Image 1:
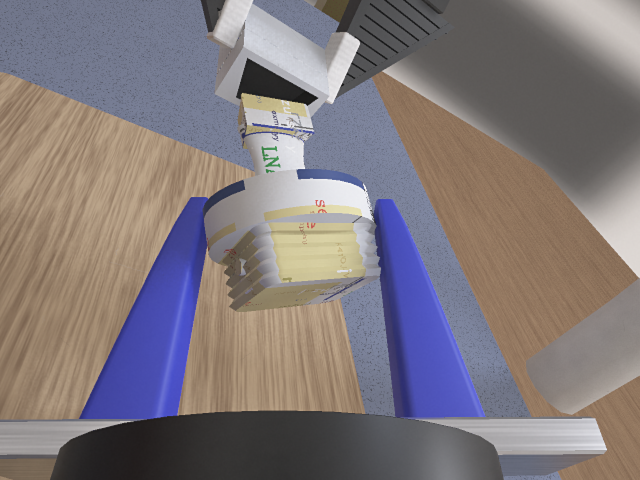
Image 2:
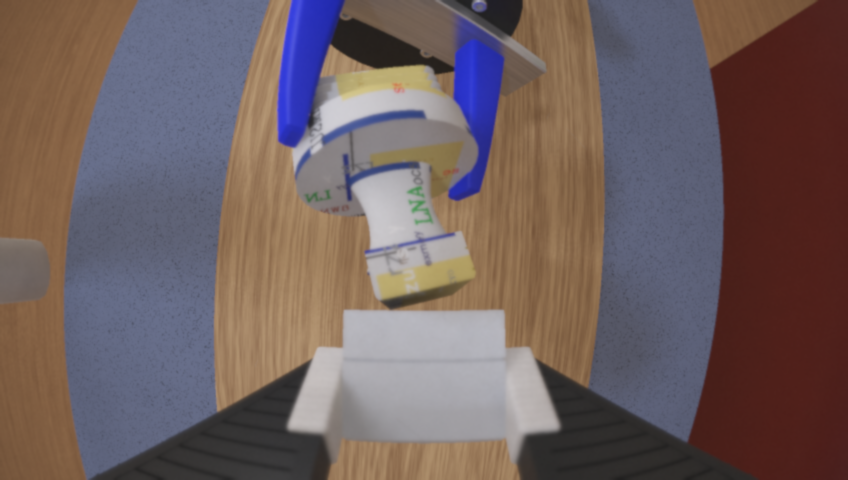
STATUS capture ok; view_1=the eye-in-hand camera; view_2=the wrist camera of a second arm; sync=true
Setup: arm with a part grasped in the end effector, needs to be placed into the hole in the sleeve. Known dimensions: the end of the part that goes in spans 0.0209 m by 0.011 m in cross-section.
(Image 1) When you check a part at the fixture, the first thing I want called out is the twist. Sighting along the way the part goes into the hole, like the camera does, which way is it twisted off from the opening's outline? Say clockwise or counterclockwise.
counterclockwise

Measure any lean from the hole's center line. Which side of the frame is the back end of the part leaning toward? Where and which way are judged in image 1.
Right

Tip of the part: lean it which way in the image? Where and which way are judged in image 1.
Right

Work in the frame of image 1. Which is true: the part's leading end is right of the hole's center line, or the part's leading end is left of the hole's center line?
Left

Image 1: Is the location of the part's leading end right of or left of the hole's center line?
Left

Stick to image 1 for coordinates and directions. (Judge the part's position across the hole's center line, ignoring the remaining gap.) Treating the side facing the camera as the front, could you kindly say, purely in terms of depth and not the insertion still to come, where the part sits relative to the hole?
Behind it

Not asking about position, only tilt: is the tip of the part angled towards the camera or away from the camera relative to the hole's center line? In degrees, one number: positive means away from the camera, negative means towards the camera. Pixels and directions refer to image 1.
-13

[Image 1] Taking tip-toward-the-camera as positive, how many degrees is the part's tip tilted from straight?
13 degrees
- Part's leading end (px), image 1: (267, 110)
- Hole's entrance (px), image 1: (272, 95)
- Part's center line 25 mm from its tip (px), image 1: (283, 185)
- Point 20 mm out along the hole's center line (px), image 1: (272, 143)
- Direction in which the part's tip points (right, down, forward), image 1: [-0.22, -0.92, 0.31]
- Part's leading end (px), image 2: (424, 296)
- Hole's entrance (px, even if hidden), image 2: (424, 315)
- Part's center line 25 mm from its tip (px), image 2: (396, 196)
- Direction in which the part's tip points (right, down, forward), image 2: [0.27, 0.89, -0.38]
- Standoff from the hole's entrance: 4 mm
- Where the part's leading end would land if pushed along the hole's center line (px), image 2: (424, 316)
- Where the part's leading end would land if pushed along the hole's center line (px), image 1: (267, 100)

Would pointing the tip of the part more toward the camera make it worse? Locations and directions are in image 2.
Yes

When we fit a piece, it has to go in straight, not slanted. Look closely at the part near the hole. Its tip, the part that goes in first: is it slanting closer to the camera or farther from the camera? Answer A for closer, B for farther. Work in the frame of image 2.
A
